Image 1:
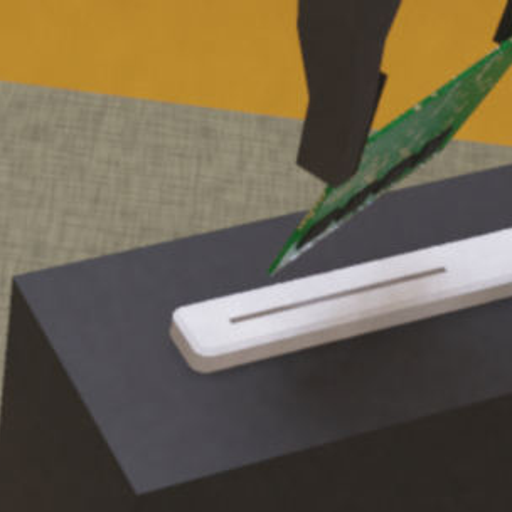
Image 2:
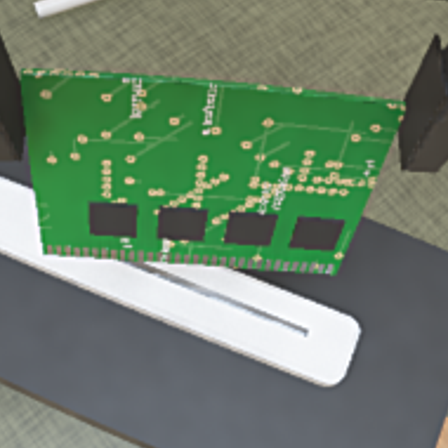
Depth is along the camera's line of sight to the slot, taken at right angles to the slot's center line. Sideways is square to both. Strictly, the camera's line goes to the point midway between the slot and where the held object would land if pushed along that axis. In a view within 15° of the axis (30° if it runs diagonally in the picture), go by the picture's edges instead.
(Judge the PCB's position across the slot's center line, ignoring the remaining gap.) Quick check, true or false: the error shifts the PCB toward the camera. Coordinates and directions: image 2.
True
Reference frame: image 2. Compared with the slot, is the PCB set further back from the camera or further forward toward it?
Further forward
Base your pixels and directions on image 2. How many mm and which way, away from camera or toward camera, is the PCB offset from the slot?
2.9 mm toward the camera.
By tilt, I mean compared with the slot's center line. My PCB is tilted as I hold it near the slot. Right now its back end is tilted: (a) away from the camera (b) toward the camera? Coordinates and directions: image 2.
a
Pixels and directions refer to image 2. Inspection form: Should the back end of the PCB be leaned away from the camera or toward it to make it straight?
The back end should be leaned 17° toward the camera.
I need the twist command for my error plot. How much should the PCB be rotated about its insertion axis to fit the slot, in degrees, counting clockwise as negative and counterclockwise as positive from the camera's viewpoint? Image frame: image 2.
-21°
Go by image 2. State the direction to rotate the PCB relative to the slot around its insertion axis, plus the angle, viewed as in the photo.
clockwise, 21°
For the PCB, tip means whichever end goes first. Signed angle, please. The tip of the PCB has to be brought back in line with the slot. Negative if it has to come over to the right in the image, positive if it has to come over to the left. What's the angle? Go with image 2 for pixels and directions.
-7°
